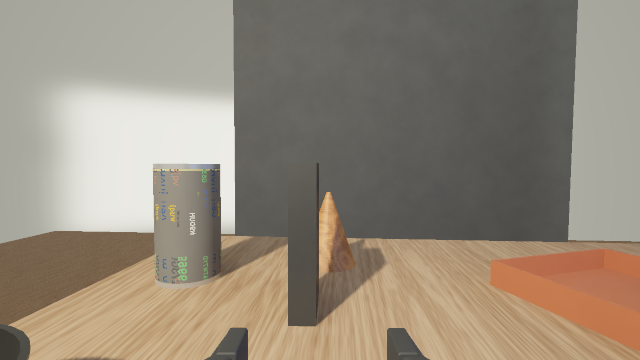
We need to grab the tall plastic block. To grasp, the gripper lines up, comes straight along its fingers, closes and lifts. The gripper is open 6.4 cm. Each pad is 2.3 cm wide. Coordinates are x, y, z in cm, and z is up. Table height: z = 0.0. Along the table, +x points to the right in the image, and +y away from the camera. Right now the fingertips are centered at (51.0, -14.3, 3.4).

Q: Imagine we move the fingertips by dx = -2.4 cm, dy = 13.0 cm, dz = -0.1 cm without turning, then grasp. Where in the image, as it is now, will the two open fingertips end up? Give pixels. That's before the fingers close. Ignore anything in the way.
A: (254, 266) and (328, 267)

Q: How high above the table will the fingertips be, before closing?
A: 3.3 cm

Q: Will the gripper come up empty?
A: No.

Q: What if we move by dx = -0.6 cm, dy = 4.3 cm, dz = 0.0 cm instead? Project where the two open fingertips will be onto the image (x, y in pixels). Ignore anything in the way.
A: (255, 311) and (362, 311)

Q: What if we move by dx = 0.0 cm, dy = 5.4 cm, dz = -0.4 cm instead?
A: (267, 310) and (368, 310)

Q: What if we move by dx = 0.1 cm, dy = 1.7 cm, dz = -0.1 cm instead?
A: (257, 337) and (381, 337)

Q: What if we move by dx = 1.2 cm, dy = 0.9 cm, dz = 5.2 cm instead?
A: (277, 238) and (409, 238)
